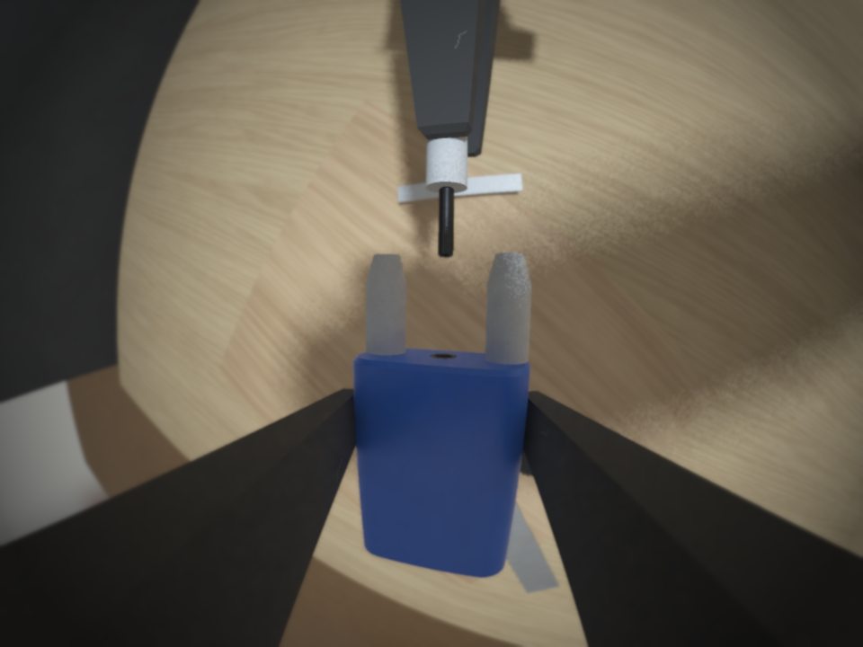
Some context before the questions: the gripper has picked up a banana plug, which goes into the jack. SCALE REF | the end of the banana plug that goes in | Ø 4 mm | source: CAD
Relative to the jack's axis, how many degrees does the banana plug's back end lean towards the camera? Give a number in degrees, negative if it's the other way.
0

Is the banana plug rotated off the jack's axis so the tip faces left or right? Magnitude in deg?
0°
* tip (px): [445, 257]
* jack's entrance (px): [443, 356]
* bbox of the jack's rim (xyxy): [434, 354, 452, 357]
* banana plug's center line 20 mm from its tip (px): [446, 180]
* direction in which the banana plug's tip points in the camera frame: [-0.02, 1.00, 0.09]
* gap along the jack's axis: 24.8 mm
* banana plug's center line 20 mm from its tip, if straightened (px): [446, 180]
